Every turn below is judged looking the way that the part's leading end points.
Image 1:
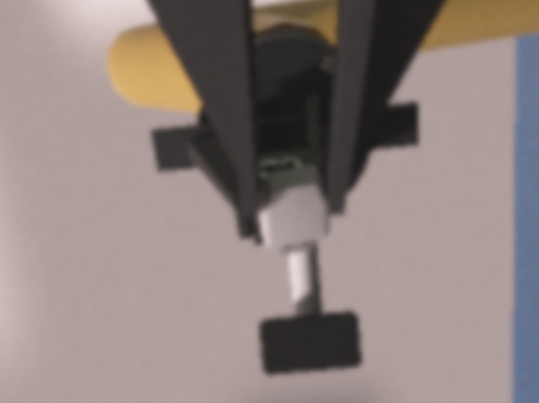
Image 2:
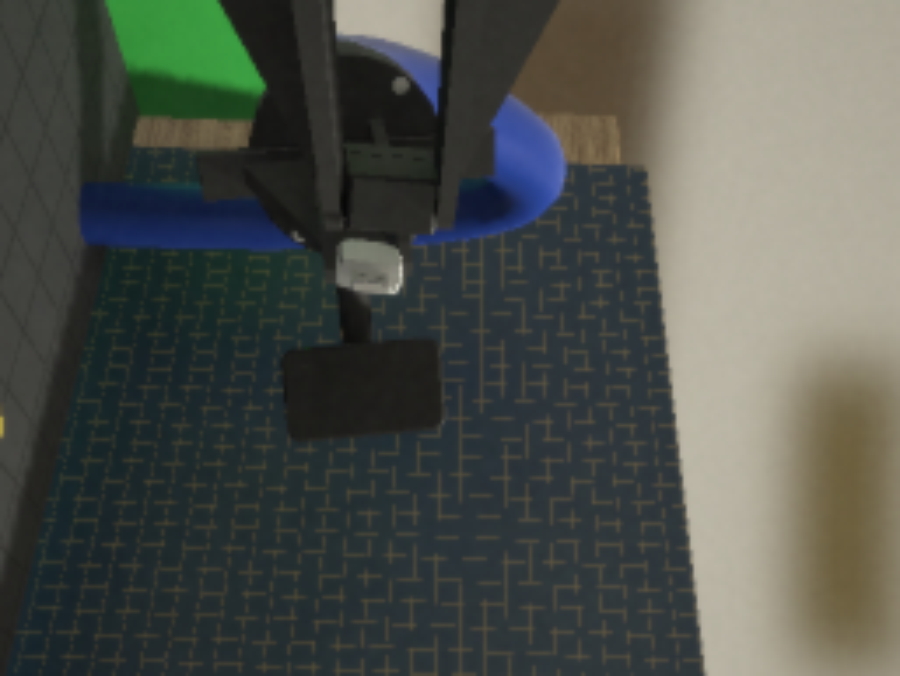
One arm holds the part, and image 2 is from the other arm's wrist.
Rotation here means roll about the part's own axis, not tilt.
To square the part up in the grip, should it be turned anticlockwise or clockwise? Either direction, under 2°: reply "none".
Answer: Clockwise
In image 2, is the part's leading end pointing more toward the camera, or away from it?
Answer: Toward
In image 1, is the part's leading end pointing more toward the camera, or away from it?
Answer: Away
